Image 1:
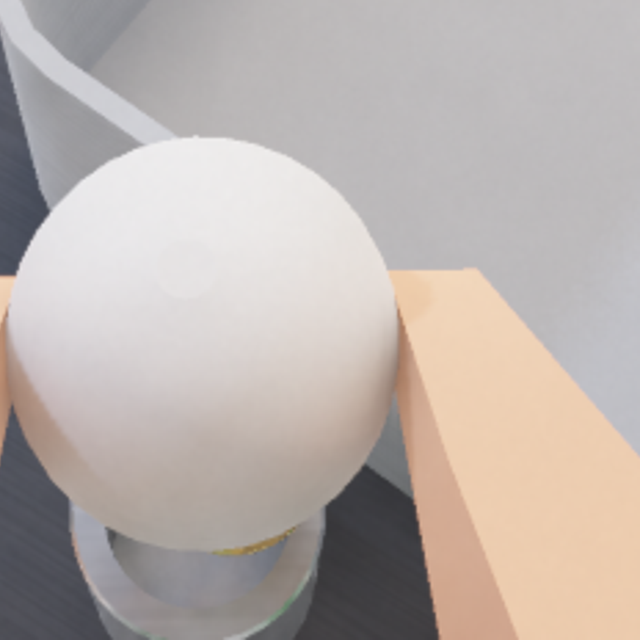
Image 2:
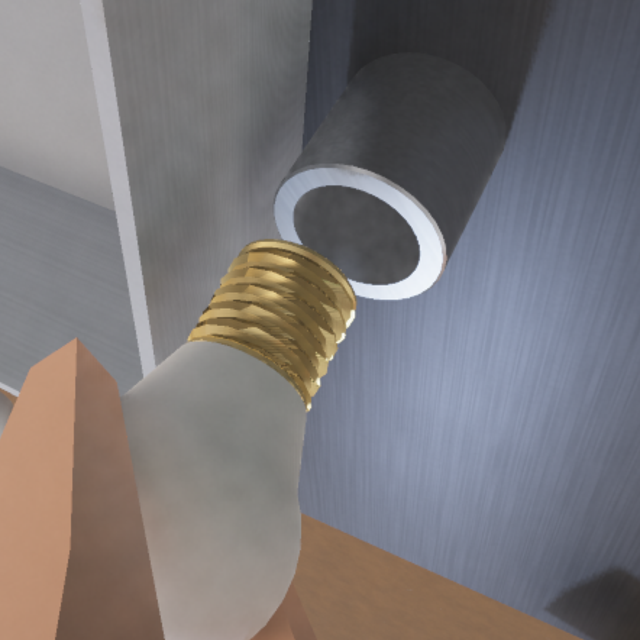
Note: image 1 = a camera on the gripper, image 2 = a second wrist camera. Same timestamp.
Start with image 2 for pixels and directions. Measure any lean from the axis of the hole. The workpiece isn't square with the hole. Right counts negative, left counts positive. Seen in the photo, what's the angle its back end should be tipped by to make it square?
3°
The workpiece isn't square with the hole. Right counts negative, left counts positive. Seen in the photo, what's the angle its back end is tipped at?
-3°
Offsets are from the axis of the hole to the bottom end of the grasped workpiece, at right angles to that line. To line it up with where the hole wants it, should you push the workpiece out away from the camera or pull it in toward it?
Push out
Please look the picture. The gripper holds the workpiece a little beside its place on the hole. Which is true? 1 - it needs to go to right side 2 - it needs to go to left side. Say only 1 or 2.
1
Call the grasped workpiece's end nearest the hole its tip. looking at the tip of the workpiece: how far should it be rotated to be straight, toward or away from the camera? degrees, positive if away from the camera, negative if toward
+2°
